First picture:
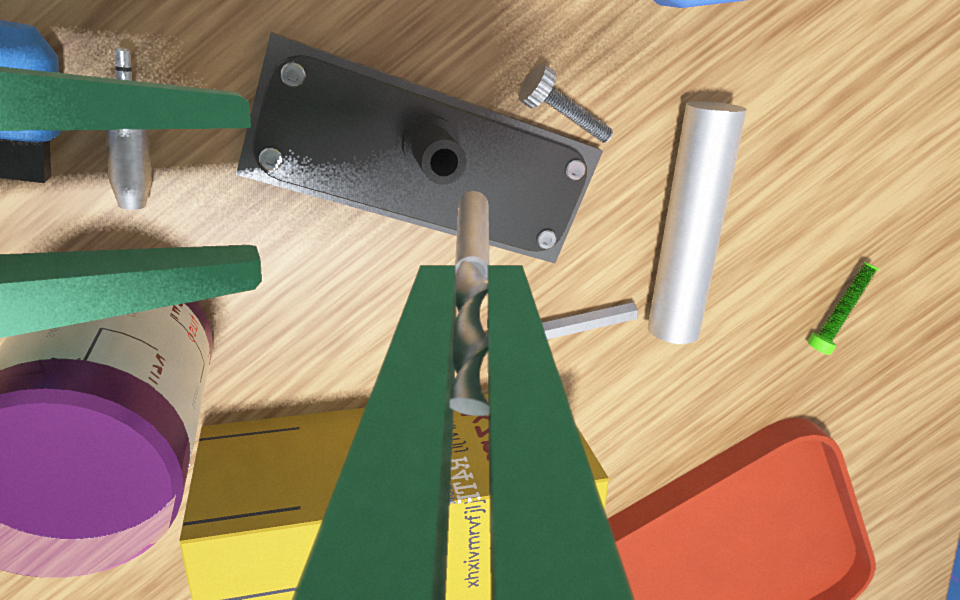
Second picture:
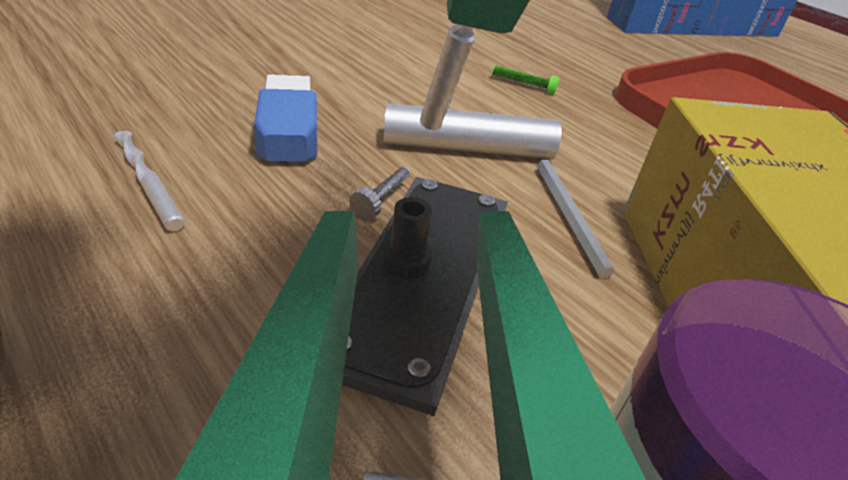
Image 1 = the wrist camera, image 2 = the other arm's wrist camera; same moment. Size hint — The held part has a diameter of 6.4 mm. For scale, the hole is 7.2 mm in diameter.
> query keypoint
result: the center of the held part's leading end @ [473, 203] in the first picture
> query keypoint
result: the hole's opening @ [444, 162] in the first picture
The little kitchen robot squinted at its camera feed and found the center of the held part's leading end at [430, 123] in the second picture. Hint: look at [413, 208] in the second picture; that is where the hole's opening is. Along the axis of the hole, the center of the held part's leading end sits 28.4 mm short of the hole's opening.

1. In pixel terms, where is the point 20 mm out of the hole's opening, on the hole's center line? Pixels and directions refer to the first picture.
[461, 184]
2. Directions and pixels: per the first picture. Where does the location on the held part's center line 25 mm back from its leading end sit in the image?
[472, 261]
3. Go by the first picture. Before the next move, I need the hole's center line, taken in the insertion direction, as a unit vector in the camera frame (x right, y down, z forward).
[-0.23, -0.42, 0.88]
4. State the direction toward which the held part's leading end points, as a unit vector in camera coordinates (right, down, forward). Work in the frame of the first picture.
[0.00, -0.55, 0.84]
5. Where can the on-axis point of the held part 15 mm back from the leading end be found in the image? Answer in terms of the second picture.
[445, 79]
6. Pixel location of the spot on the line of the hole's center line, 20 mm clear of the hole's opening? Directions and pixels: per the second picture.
[420, 151]
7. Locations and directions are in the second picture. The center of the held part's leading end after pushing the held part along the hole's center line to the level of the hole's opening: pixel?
[419, 207]
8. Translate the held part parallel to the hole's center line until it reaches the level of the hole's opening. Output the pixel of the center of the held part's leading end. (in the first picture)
[447, 169]
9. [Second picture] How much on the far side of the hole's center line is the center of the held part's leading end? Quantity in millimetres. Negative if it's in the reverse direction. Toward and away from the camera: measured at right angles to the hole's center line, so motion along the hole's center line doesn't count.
+1.1
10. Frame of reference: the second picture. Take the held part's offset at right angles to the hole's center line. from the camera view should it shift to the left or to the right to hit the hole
to the left
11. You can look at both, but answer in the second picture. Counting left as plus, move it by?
1.7 mm
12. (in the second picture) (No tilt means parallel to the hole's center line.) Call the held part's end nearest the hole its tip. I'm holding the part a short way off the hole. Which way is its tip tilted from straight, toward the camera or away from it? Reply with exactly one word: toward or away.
away
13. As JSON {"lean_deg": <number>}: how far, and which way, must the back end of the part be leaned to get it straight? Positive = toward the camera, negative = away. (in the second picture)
{"lean_deg": -13}
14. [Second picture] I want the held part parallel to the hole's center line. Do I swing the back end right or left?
left
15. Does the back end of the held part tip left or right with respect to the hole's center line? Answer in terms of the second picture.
right
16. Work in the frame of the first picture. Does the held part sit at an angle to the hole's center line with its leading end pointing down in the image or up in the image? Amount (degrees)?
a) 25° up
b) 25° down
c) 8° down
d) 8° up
d
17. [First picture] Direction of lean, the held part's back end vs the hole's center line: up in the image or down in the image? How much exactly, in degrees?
8° down
